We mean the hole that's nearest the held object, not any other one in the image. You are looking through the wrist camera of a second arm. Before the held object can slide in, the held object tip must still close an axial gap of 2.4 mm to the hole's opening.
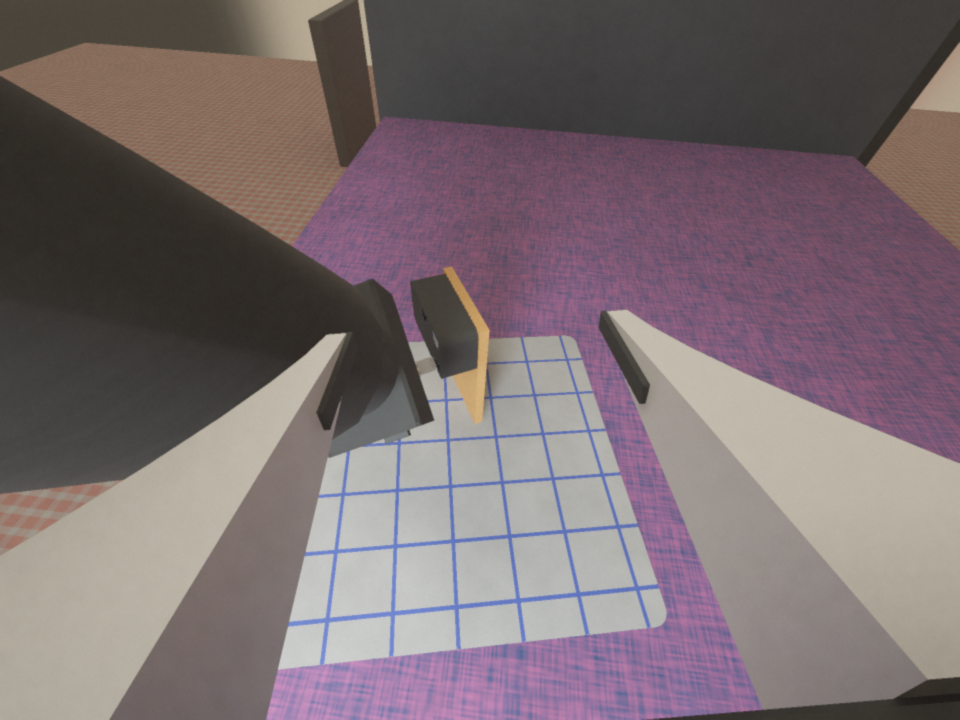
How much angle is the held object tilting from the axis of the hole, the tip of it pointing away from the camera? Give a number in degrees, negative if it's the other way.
5.2

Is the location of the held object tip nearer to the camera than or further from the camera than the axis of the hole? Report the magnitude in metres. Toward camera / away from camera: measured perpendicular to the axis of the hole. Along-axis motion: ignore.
Hard to tell from this view: probably between 0.0100 m nearer and 0.0110 m further. I'd look again from closer, or from another side.

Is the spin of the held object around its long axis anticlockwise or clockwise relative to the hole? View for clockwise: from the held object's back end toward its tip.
Clockwise

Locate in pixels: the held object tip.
[434, 363]

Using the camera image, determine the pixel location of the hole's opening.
[437, 363]

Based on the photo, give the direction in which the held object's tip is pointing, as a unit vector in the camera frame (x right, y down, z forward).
[0.87, -0.33, 0.36]

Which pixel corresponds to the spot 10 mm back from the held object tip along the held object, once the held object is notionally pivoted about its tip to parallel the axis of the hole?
[422, 366]

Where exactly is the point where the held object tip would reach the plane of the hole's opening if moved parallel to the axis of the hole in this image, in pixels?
[436, 362]
